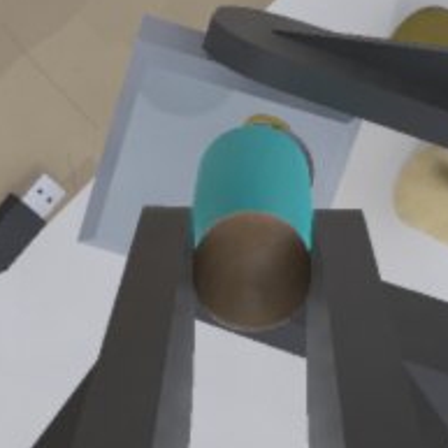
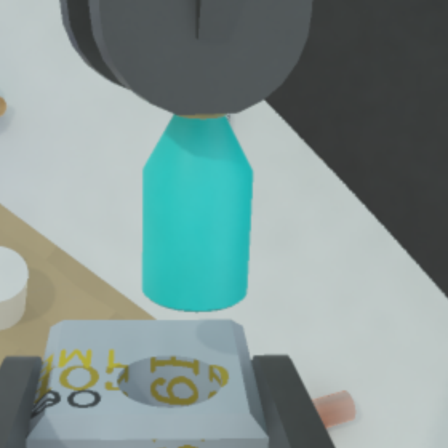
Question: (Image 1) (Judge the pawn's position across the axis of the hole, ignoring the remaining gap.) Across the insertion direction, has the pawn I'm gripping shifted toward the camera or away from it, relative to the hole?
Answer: It has shifted toward the camera.
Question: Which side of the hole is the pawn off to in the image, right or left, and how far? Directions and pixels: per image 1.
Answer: Left, 1 mm
